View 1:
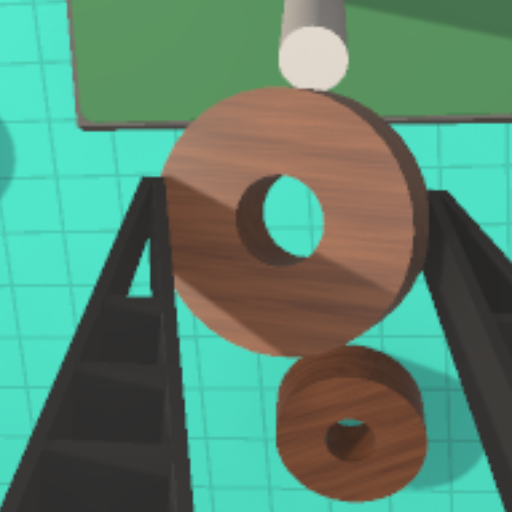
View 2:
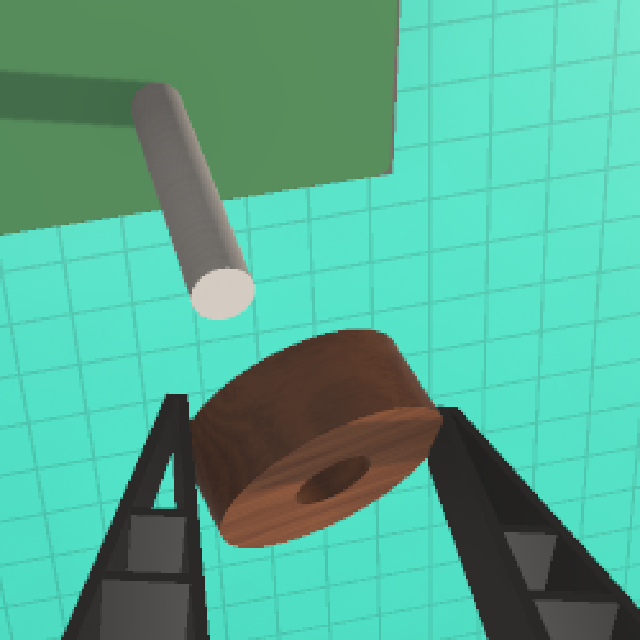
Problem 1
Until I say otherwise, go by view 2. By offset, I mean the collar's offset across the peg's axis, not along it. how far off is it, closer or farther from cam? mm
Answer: closer, 10.2 mm

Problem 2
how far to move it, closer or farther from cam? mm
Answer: farther, 10.2 mm

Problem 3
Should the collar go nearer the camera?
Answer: No

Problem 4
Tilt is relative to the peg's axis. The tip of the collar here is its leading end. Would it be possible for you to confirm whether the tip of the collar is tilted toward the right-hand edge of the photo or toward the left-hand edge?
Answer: It is tilted toward the left-hand edge.

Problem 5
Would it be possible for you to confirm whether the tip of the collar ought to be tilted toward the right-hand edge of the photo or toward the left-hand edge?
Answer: It ought to be tilted toward the right-hand edge.

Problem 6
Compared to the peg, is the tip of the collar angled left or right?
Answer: Left.

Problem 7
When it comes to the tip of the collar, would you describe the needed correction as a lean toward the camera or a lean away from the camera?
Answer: Away

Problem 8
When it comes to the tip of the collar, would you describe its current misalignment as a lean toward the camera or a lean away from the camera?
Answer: Toward

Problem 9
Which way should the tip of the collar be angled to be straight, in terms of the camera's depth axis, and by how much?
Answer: Away from the camera, 21°

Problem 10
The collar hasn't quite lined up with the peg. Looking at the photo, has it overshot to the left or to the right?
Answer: It has overshot to the right.

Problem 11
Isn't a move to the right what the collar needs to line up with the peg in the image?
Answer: No

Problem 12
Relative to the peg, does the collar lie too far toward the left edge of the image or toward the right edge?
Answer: It lies too far toward the right edge.
